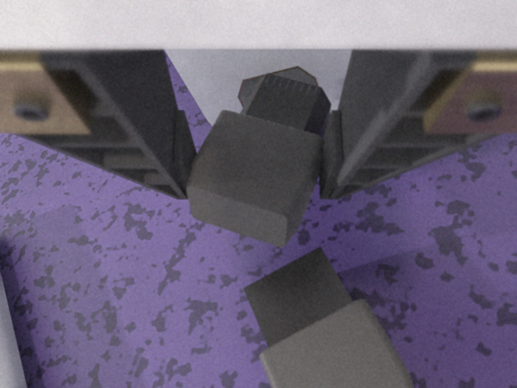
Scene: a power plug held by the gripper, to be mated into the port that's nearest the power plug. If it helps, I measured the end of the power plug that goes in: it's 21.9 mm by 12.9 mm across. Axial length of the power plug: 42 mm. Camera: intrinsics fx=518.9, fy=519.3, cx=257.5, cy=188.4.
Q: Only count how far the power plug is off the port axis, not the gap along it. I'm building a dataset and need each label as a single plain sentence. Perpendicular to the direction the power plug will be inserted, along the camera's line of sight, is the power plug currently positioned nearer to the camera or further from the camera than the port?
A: It is positioned nearer to the camera.
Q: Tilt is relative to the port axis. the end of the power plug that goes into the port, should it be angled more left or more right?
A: left
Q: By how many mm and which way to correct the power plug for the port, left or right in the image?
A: 4.3 mm left
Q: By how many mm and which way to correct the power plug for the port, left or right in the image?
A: 4.3 mm left
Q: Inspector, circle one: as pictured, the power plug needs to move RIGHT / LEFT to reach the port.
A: Left
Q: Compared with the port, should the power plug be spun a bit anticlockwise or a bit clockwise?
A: anticlockwise
